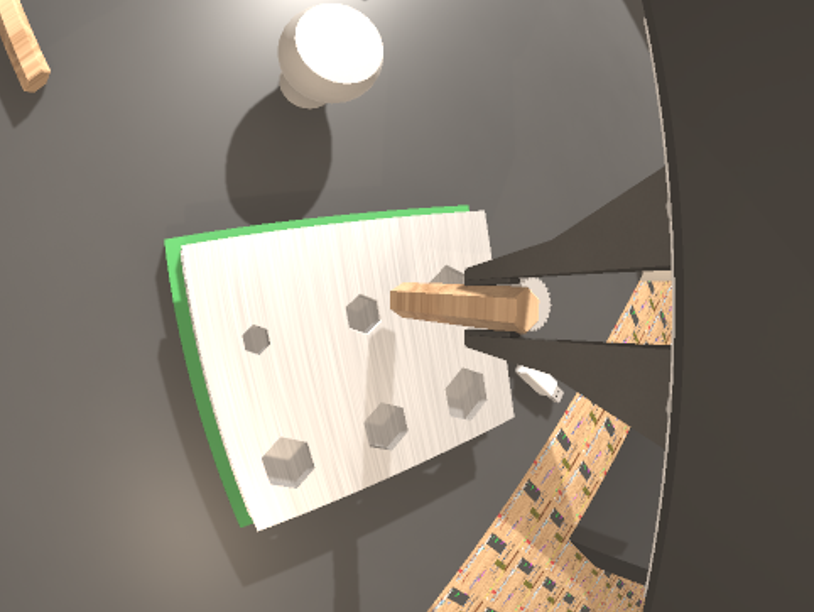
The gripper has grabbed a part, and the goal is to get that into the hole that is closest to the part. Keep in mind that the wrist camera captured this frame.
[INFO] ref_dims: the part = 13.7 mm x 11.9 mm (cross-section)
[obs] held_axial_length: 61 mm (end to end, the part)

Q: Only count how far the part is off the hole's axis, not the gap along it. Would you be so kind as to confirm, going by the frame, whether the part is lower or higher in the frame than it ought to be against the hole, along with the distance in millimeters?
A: Higher, 6 mm

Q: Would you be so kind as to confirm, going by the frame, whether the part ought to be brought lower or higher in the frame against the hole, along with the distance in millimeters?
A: Lower, 6 mm

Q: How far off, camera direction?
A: 11 mm too far from the camera.

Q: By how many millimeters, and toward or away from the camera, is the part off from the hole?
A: 11 mm away from the camera.

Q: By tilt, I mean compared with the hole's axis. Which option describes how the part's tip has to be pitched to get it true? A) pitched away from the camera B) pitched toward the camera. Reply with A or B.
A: A

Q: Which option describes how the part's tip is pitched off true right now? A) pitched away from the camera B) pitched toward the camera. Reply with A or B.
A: B

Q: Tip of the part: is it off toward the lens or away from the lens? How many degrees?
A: Toward the lens, 5°

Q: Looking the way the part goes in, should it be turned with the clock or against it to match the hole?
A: Against it

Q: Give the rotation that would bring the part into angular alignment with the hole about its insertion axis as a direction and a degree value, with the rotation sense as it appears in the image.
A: anticlockwise 11 deg

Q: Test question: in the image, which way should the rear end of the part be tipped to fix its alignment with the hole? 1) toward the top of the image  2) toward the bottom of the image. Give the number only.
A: 1
